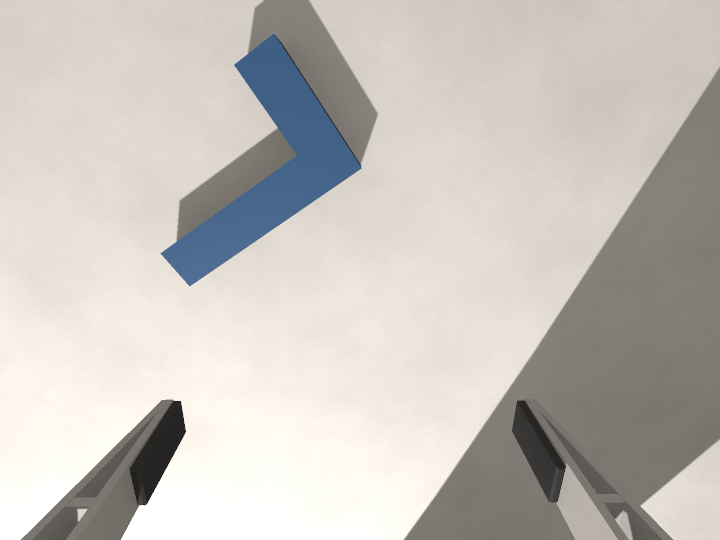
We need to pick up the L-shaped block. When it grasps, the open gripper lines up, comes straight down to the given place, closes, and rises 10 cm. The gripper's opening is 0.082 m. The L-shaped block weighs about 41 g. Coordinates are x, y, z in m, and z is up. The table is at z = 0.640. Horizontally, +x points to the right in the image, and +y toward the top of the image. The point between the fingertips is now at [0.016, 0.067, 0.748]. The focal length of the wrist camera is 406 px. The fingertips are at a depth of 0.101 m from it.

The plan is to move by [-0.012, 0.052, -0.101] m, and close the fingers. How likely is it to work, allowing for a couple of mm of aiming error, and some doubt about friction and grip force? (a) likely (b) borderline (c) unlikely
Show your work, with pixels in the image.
Open fingertips: [228, 163] and [415, 165]
Their height above the table: 0.008 m
Way in: clear.
The fingers overlap it by 0.010 m from their tips.
Width at the pads: 0.036 m
Once gripped, the pads press on it about 20° from head-on.
Weight: about 41 g
Center of mass: [269, 177], 0.023 m horizontally from the middle of where it's gripped
The pads can hold that.
Answer: a

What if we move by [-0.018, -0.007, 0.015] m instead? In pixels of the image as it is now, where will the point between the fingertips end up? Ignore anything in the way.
[266, 488]

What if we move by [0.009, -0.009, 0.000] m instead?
[385, 444]
